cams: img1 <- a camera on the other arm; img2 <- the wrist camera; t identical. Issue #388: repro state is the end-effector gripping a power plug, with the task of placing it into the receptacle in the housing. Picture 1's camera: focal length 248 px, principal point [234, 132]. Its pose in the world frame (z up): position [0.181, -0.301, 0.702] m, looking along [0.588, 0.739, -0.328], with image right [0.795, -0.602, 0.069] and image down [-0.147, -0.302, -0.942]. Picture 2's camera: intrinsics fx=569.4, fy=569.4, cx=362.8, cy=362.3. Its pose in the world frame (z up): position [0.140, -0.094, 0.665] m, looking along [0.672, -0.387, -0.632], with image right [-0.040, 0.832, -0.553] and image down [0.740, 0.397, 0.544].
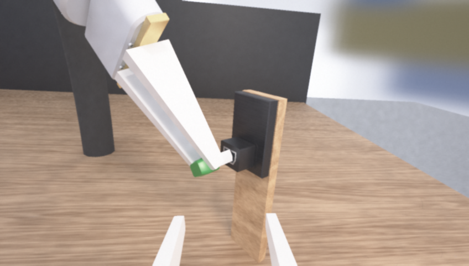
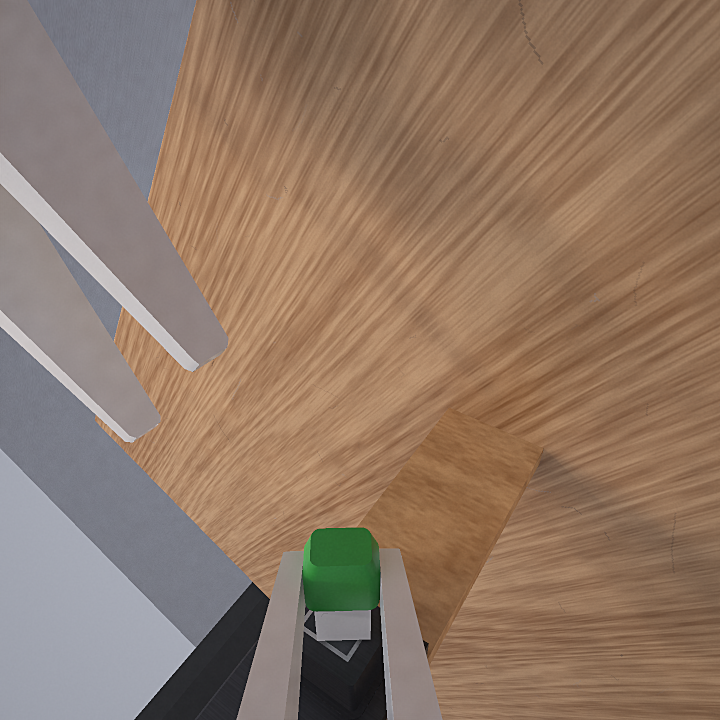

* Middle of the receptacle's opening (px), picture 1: [229, 155]
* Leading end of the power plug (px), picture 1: [227, 156]
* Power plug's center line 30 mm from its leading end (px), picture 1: [200, 167]
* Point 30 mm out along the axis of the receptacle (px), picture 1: [202, 163]
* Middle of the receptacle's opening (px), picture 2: [335, 624]
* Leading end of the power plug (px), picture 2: [343, 623]
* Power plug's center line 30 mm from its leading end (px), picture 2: [341, 559]
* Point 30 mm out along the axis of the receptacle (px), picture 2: [330, 570]
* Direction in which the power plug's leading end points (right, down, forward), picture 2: [0.00, 0.82, 0.58]
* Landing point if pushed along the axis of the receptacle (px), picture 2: [343, 624]
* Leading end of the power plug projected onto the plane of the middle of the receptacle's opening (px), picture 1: [227, 156]

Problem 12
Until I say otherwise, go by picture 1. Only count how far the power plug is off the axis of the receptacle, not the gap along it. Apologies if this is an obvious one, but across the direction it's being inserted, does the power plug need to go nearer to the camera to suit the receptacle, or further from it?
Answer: nearer

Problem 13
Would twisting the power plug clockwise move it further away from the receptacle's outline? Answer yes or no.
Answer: No

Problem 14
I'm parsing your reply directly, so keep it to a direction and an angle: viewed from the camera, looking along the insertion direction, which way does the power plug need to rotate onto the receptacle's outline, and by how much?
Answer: clockwise 35°

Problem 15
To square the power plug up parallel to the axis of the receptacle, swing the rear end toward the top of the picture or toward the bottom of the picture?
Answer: Up

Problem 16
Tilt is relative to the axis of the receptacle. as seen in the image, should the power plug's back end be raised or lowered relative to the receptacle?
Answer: it should be raised.
